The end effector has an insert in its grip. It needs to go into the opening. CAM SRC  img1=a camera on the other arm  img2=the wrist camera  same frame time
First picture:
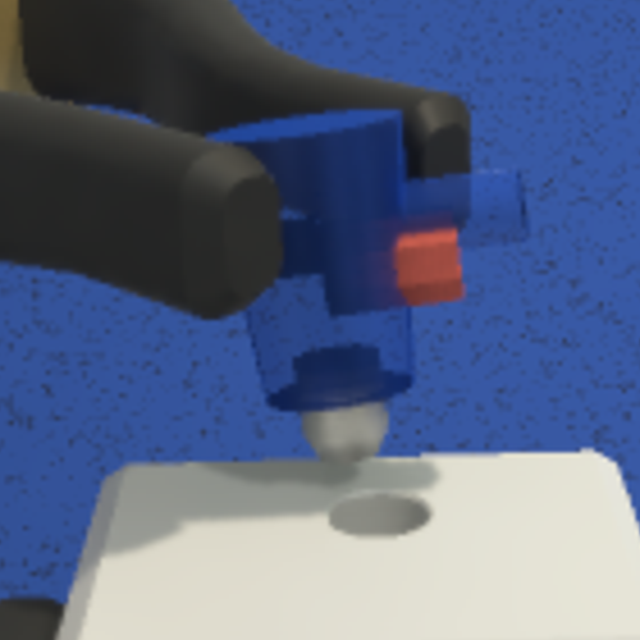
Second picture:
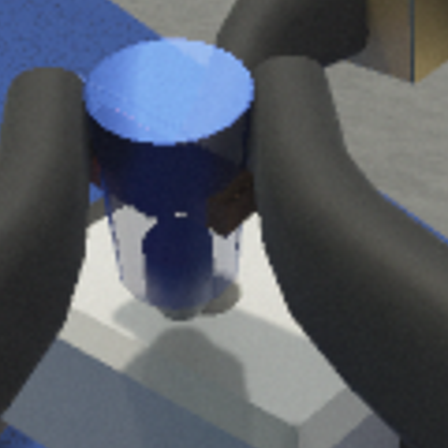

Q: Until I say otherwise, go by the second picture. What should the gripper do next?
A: Swing the insert's tail end 10 degrees away from the camera, pivoting on its leading end. Shift the insert 2.3 mm right and 5.7 mm away from the camera. Then guide it straight in.
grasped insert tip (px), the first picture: (349, 454)
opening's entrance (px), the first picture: (378, 512)
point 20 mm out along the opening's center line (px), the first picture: (374, 274)
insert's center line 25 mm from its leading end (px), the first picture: (306, 153)
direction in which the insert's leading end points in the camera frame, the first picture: [0.13, 0.97, 0.19]
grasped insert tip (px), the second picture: (181, 303)
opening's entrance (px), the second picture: (202, 291)
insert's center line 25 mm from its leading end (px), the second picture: (169, 108)
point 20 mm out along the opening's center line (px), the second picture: (196, 122)
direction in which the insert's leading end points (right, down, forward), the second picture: [0.04, 0.88, 0.47]
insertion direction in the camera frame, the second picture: [0.03, 0.95, 0.30]
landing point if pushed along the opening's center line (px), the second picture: (181, 324)
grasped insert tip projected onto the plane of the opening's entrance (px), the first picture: (350, 482)
